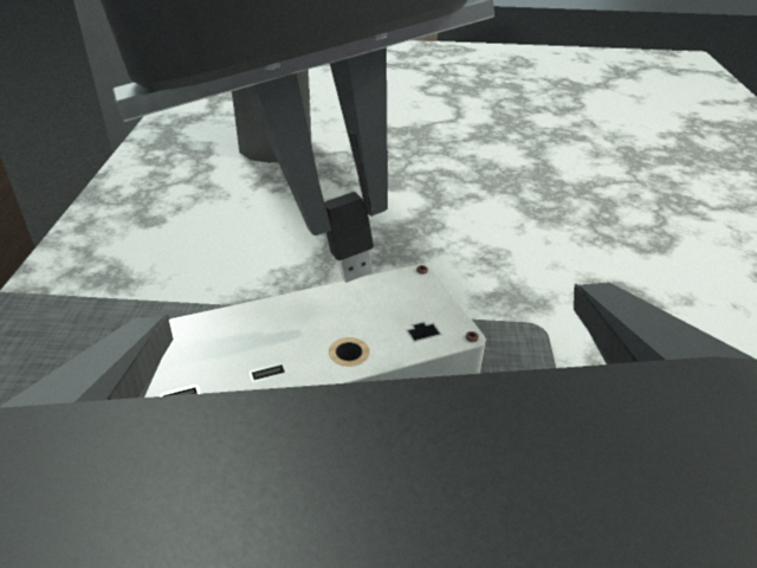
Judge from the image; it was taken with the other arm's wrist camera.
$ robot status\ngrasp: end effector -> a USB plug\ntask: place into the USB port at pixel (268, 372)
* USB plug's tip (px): (357, 275)
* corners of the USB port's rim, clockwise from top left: (250, 372), (282, 364), (285, 372), (253, 381)
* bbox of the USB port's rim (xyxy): [250, 364, 285, 381]
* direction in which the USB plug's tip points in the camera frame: [0.15, 0.81, 0.57]
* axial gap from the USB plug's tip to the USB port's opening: 24 mm
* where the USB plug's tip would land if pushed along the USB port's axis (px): (357, 321)
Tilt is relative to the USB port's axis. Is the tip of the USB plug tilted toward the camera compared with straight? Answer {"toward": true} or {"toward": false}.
{"toward": true}
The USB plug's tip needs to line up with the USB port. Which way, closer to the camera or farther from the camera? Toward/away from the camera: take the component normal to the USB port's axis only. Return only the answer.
closer
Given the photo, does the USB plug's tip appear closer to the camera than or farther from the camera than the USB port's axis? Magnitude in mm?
26 mm farther
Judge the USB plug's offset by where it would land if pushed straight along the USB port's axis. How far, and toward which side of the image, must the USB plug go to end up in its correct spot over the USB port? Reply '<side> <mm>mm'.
left 36mm
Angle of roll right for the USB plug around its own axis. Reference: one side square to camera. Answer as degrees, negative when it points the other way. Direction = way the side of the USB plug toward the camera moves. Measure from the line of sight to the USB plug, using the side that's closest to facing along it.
16
